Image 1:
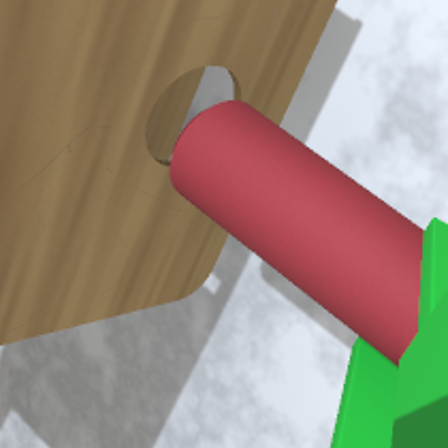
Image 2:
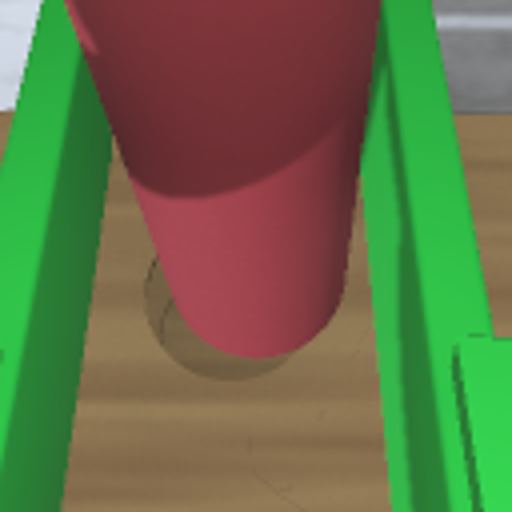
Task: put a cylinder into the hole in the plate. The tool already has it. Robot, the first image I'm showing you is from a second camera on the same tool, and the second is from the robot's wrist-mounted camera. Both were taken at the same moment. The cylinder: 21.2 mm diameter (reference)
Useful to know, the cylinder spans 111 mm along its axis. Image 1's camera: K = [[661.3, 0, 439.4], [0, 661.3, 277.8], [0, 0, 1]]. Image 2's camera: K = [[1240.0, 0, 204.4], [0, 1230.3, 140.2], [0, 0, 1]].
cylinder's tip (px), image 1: (209, 145)
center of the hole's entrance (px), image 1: (196, 118)
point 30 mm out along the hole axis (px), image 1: (311, 211)
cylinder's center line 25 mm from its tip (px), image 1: (306, 218)
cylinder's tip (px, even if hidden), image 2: (258, 276)
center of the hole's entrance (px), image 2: (231, 294)
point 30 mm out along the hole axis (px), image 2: (224, 224)
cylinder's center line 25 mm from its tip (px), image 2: (250, 210)
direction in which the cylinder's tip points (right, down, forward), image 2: [0.07, 0.38, 0.92]
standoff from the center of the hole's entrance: 3.8 mm
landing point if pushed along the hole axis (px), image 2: (258, 284)
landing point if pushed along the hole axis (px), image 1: (195, 134)

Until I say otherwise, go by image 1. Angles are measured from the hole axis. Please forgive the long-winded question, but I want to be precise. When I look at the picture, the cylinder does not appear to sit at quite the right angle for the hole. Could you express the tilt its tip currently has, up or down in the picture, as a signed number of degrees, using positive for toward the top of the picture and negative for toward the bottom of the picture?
-2°

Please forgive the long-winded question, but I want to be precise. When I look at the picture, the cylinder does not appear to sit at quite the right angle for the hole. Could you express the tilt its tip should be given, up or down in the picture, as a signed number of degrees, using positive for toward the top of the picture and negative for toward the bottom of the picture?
+2°

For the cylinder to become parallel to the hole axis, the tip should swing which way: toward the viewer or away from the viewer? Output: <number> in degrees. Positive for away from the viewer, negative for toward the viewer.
0

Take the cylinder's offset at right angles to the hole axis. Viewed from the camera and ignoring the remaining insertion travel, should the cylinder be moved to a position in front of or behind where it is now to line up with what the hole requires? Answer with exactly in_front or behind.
in_front

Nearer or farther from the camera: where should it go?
nearer
